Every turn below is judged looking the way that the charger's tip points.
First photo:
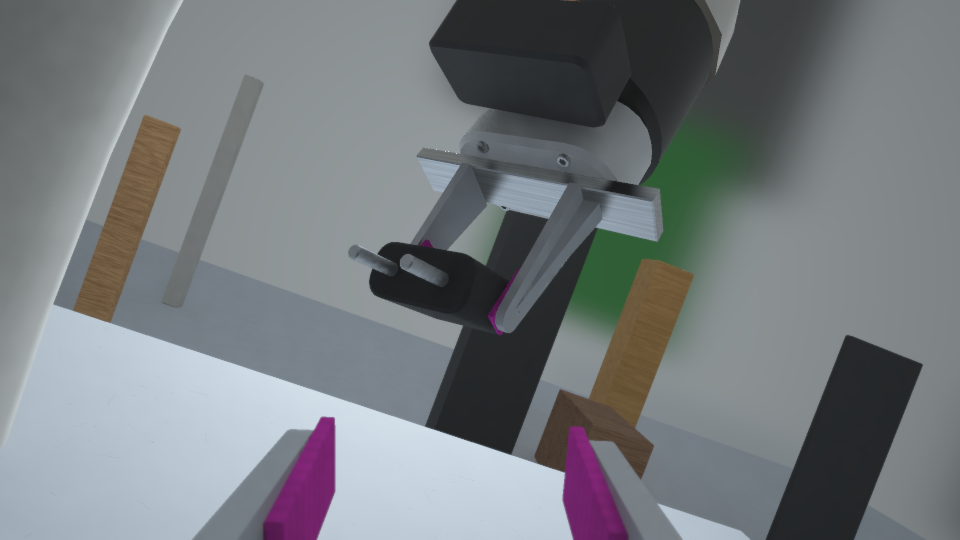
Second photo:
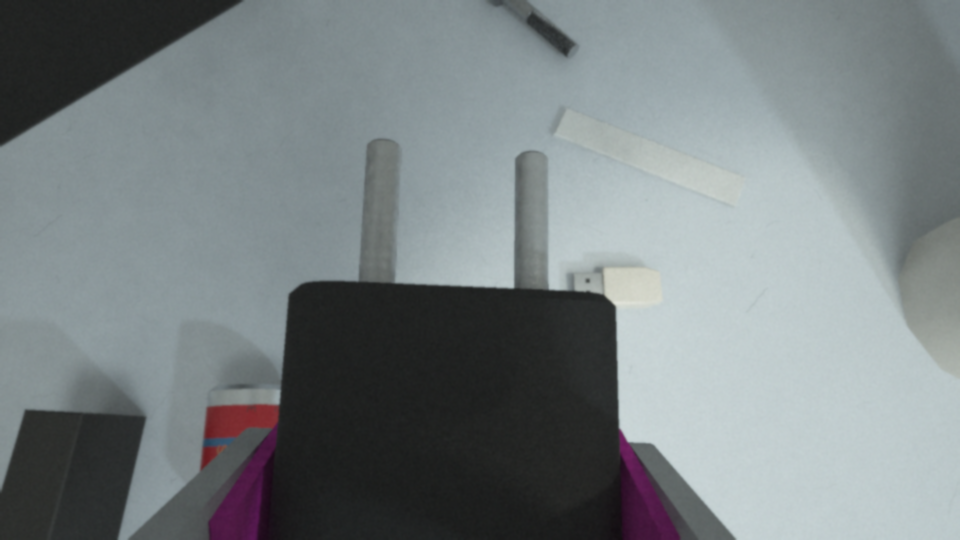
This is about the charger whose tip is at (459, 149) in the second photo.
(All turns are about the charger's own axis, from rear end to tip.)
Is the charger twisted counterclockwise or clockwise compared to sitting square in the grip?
clockwise
